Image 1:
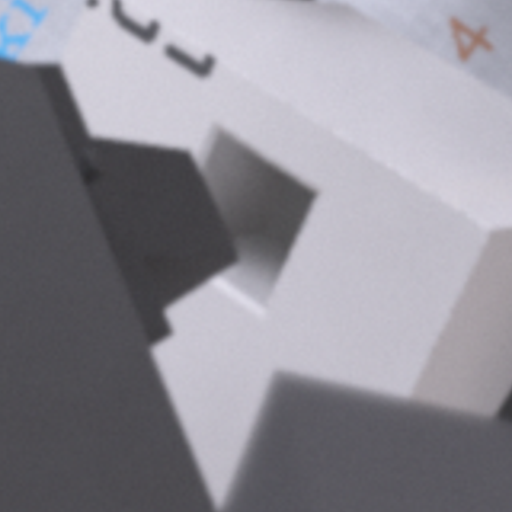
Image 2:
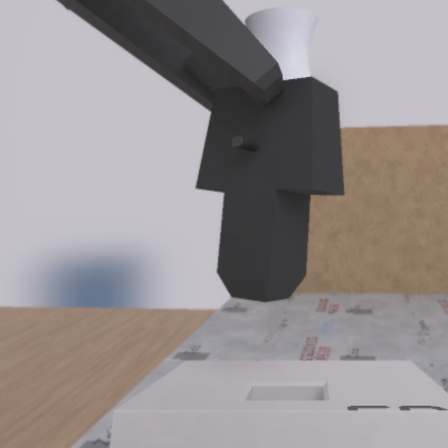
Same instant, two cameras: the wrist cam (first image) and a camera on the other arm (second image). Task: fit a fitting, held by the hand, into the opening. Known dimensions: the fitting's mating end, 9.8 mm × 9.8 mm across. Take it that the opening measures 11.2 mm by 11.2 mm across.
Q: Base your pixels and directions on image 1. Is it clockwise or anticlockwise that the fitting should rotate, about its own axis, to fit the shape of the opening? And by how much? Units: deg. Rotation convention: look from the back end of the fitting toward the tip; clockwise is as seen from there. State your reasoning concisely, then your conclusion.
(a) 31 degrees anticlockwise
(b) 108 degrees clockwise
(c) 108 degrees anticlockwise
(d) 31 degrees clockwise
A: Across its tip, its midline runs from [178, 203] to [208, 273]
Matched to the opening, that would run from [165, 218] to [221, 258]
So it's rolled about 31° clockwise
Answer: a
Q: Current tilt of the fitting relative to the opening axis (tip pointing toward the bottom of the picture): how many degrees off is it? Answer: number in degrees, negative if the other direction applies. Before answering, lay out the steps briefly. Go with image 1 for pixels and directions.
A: Tip at [193, 238]
10 mm back along its center line: [117, 232]
If it were straight, that would be at [117, 245]
The difference has a component of 13.5 px toward the top of the picture
At about 13.52 px/mm, that's 13.5 / 13.52 = 1.0 mm
Its back end leans asin(1.0 / 10) = 6° that way, so its tip points toward the bottom of the picture
Answer: +6
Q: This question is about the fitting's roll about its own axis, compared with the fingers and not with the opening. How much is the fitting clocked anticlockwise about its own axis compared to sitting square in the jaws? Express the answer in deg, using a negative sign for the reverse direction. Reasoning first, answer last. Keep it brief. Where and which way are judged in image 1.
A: Across its tip, its midline runs from [178, 203] to [208, 273]
Square in the fingers, that would run from [165, 218] to [221, 259]
So it's rolled about 30° clockwise
Answer: -30
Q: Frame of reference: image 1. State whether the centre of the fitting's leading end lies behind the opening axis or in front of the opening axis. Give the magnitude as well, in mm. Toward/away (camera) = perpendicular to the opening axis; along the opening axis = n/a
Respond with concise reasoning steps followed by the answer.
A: Image 1: tip at [193, 238], opening at [238, 218]
Image 2: tip at [260, 297], opening at [286, 390]
Let g be the gap along the axis, d the offset away from image 1's camera, and s the offset downward in image 1
s ≈ 1.3 mm
In image 1 it looks 3.6 mm out along the axis: 0.54 g + 0.84 d - 0.01 s = 3.6
In image 2 it looks 12.4 mm out along the axis: 0.98 g + 0.11 d + 0.17 s = 12.4
Solving: g = 12.9 mm, d = -4.0 mm
Answer: in front, 4.0 mm
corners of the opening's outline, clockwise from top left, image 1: [215, 129], [314, 193], [260, 309], [165, 242]
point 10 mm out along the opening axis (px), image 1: [171, 224]
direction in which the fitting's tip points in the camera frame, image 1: [0.54, 0.12, 0.83]
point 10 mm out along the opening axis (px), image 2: [287, 317]
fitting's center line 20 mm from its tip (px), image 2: [270, 167]
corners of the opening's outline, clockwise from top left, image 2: [252, 381], [323, 381], [325, 399], [243, 399]
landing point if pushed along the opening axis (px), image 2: [257, 392]
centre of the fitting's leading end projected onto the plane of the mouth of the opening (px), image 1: [279, 230]
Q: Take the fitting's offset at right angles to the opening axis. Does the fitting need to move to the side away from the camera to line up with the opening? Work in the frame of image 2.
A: Yes
